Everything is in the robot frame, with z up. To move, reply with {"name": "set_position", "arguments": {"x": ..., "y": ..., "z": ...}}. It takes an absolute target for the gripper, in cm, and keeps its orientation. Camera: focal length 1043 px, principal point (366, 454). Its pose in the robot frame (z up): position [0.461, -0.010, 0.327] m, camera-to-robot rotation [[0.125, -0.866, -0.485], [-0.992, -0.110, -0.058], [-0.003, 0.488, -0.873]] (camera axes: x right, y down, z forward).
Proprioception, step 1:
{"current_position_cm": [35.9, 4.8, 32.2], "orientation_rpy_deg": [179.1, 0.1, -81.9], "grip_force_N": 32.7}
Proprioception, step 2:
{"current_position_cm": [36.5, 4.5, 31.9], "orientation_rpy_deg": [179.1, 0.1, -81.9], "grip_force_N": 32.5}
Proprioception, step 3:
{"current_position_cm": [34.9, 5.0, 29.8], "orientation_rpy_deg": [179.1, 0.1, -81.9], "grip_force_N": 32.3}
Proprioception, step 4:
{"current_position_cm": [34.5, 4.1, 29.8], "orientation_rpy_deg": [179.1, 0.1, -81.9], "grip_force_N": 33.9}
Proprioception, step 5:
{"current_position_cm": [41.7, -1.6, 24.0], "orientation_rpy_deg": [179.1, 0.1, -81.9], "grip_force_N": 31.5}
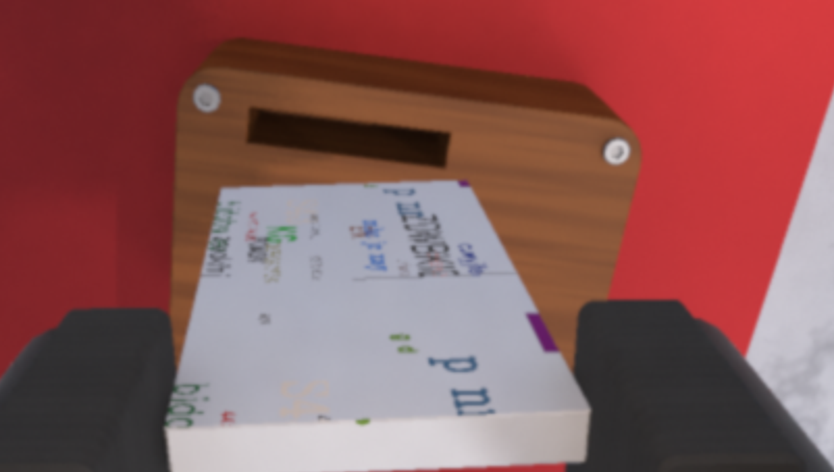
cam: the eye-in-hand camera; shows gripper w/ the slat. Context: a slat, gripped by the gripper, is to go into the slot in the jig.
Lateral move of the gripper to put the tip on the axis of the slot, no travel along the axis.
{"name": "set_position", "arguments": {"x": 41.6, "y": -1.6, "z": 24.0}}

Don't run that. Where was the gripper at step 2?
[36.5, 4.5, 31.9]

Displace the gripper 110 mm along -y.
{"name": "set_position", "arguments": {"x": 41.7, "y": -12.6, "z": 24.0}}
